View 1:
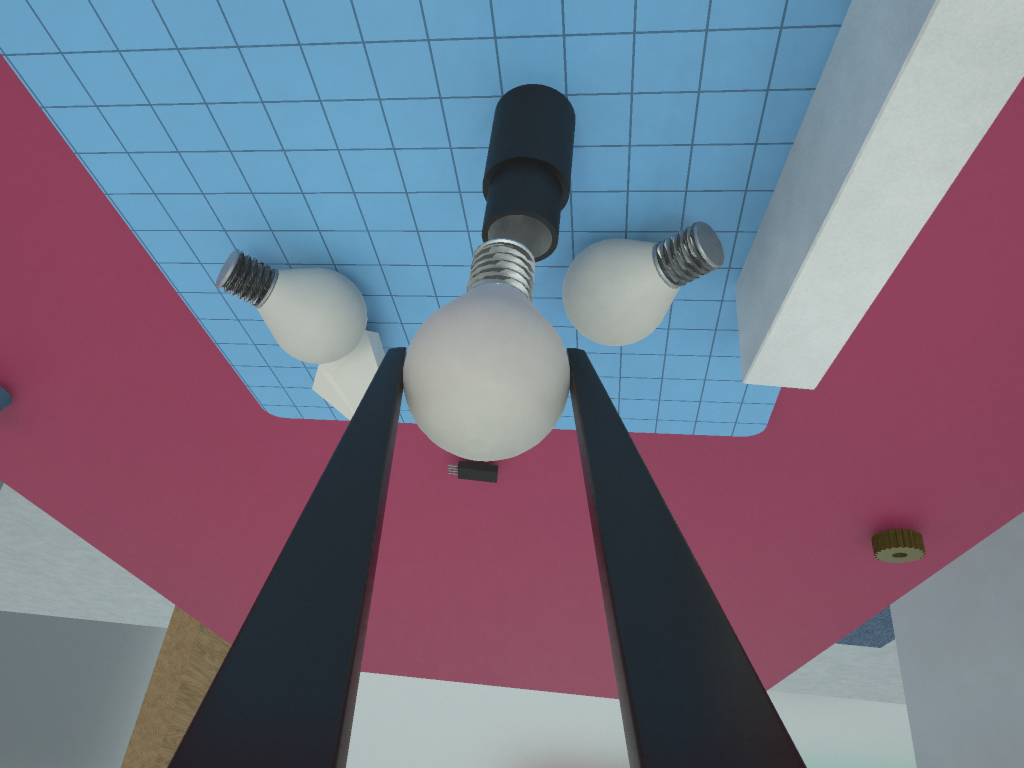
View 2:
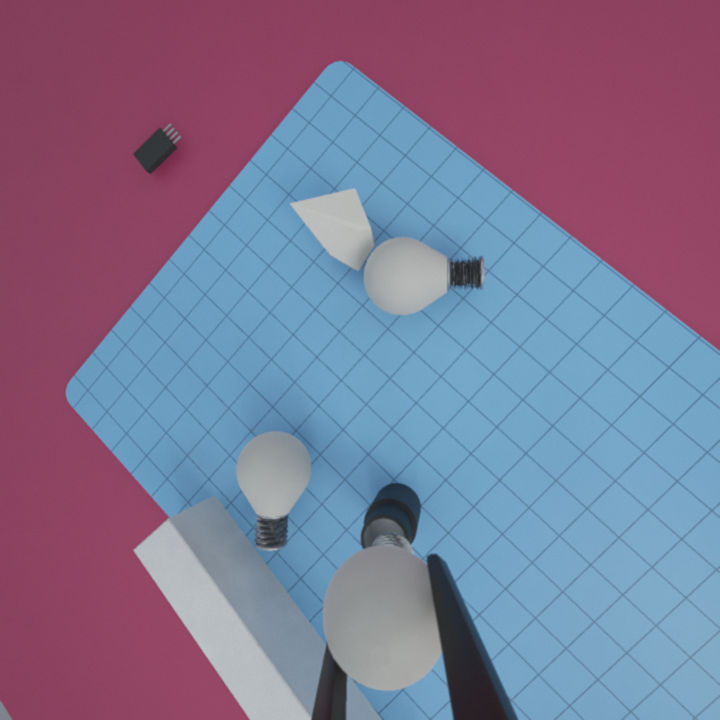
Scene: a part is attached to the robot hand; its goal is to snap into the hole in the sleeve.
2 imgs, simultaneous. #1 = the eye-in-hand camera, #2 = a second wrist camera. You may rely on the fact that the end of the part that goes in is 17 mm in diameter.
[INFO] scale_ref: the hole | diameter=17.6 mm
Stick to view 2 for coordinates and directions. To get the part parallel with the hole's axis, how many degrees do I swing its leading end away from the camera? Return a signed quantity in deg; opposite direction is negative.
3
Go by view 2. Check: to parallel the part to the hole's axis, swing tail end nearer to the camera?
yes
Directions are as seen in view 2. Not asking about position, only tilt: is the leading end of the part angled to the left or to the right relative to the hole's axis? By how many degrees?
5° left
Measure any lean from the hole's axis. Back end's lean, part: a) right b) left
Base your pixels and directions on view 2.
a
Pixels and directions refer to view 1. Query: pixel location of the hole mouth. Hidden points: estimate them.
(519, 238)
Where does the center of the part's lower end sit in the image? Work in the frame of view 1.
(504, 261)
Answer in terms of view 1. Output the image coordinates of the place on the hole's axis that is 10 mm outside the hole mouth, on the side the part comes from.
(516, 266)
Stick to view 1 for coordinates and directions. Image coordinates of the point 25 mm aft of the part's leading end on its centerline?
(493, 332)
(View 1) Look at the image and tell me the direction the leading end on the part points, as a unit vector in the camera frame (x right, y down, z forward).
[0.10, -0.78, 0.62]
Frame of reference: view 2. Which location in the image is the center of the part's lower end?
(391, 552)
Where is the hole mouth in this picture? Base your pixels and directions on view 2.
(384, 539)
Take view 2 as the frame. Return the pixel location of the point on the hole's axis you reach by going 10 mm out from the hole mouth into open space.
(381, 548)
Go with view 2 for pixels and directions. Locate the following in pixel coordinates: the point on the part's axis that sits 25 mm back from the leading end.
(387, 587)
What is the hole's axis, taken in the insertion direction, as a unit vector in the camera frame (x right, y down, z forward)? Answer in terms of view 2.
[0.19, 0.04, 0.98]
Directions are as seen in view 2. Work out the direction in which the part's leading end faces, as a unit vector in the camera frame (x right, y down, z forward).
[0.12, -0.04, 0.99]
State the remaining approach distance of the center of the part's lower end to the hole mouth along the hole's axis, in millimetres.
11.6 mm
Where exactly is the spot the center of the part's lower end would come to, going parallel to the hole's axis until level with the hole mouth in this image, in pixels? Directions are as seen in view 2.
(395, 541)
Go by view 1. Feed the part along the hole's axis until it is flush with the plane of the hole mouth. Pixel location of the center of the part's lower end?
(508, 228)
